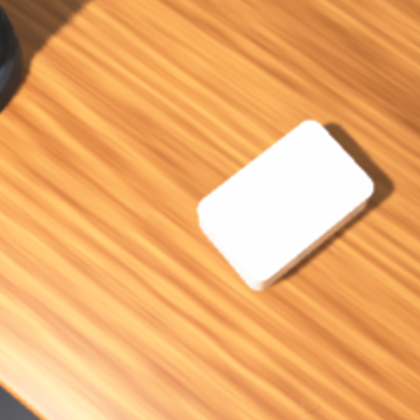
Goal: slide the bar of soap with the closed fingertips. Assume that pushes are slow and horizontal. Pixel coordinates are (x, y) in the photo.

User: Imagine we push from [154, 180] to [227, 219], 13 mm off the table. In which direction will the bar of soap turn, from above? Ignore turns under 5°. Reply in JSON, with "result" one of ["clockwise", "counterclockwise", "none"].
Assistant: {"result": "counterclockwise"}
